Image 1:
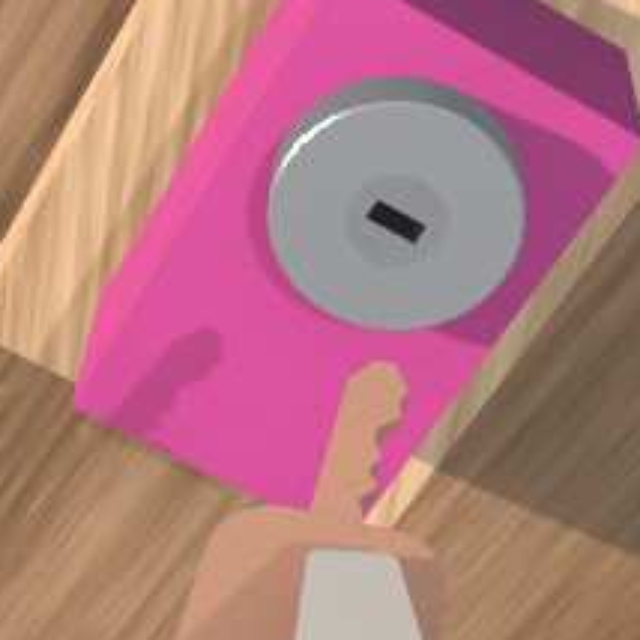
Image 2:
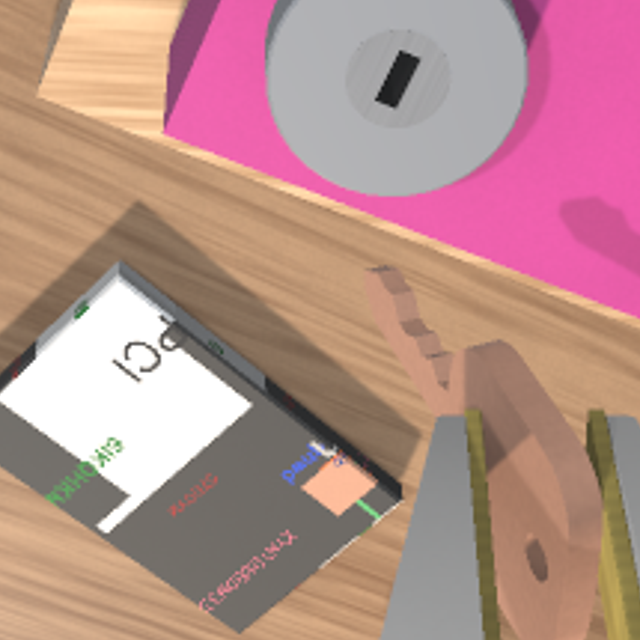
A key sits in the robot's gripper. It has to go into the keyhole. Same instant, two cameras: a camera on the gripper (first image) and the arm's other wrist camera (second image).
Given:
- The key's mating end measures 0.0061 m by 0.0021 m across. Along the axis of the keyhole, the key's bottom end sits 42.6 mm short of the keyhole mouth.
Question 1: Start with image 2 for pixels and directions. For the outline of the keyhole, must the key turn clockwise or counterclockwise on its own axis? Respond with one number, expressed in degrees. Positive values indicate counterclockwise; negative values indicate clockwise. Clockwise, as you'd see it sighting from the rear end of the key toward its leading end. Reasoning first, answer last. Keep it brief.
Across its leading end, its midline runs from (364, 277) to (385, 273)
Matched to the keyhole, that would run from (365, 273) to (383, 276)
So it's rolled about 25° counterclockwise
Answer: -25

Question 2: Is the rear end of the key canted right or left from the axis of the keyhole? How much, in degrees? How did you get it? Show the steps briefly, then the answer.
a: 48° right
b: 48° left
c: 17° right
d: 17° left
Leading end at (374, 275)
30 mm back along its center line: (511, 488)
If it were straight, that would be at (399, 458)
The difference has a component of 106.9 px right
At about 12.15 px/mm, that's 106.9 / 12.15 = 8.8 mm
Its rear end leans asin(8.8 / 30) = 17° that way, so its leading end points left
Answer: c

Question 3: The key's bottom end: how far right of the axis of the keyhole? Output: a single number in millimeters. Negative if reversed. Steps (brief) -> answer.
Leading end at (374, 275), keyhole at (397, 79)
Gap along the axis ≈ 42.6 mm
Pushed straight in, it lands at (350, 92)
Its miss has a component of 49.3 px left
Scale that way ≈ 8.71 px/mm
Offset = 49.3 / 8.71 = 5.7 mm
Answer: -5.7

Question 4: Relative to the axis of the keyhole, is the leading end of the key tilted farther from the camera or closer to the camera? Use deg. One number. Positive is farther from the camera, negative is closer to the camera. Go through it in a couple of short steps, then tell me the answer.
Leading end at (374, 275)
30 mm back along its center line: (511, 488)
If it were straight, that would be at (399, 458)
The difference has a component of 62.1 px farther from the camera
At about 9.77 px/mm, that's 62.1 / 9.77 = 6.4 mm
Its rear end leans asin(6.4 / 30) = 12° that way, so its leading end points closer to the camera
Answer: -12
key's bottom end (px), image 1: (385, 368)
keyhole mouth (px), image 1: (396, 221)
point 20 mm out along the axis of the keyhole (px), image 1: (394, 305)
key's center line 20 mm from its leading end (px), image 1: (339, 527)
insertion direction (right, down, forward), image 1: [0.04, -0.56, 0.83]
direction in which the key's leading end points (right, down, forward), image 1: [0.23, -0.77, 0.59]
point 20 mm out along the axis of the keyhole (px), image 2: (412, 156)
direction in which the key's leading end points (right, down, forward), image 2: [-0.39, -0.64, 0.66]
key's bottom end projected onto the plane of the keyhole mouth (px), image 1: (389, 178)
